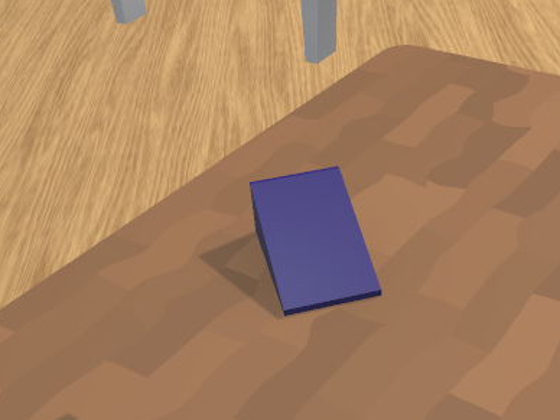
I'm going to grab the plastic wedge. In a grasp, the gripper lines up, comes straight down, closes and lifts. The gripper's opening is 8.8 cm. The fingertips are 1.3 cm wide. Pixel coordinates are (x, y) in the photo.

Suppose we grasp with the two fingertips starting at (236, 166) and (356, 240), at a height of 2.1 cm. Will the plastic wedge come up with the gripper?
No
